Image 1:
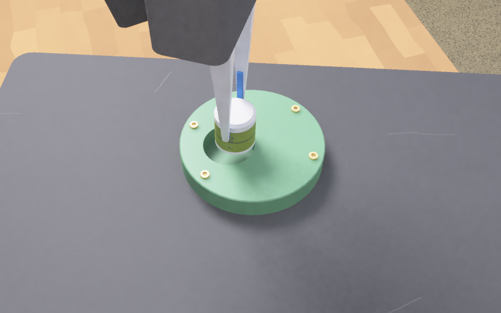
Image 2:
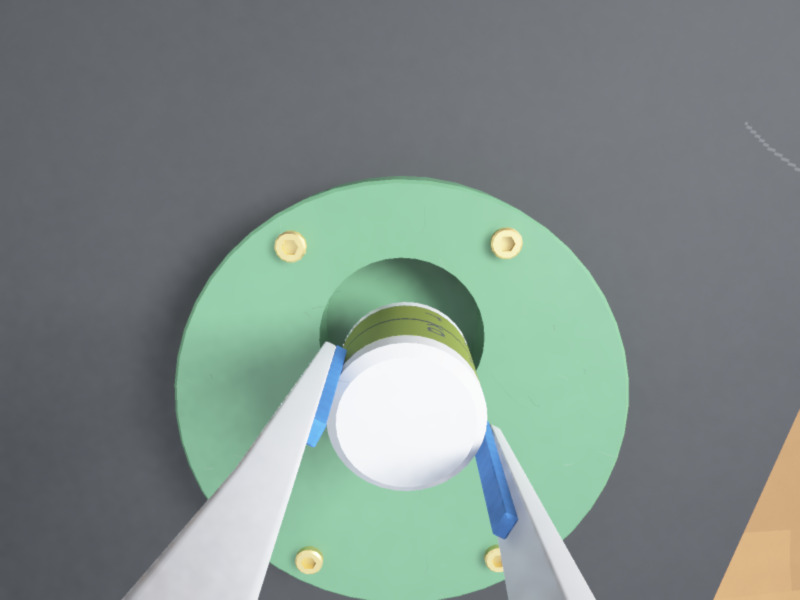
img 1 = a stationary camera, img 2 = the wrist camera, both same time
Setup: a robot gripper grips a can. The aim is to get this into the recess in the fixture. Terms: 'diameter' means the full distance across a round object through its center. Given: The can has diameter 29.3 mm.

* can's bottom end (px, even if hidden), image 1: (235, 141)
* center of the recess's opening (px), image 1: (228, 144)
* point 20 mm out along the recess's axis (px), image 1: (228, 126)
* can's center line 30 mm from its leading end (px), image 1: (235, 113)
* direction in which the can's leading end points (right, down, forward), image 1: [-0.03, 0.63, 0.78]
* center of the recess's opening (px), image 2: (401, 339)
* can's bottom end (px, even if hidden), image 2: (405, 361)
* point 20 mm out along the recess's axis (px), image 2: (401, 369)
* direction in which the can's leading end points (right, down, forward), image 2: [0.00, -0.25, 0.97]
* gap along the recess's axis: 2 mm
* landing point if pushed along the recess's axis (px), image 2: (405, 359)
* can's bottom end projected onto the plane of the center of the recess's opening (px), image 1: (235, 142)
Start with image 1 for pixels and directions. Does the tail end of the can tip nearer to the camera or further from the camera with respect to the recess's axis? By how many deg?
further, 1°
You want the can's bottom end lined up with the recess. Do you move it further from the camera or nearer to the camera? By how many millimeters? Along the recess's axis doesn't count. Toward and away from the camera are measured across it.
nearer, 2 mm
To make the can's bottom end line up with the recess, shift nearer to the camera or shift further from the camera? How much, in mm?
nearer, 2 mm
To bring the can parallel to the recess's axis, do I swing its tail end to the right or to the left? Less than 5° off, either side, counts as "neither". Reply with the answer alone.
neither
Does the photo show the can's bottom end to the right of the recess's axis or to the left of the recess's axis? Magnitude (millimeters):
right, 5 mm
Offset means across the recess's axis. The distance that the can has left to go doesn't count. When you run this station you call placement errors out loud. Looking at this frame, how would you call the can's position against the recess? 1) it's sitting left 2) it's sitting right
2
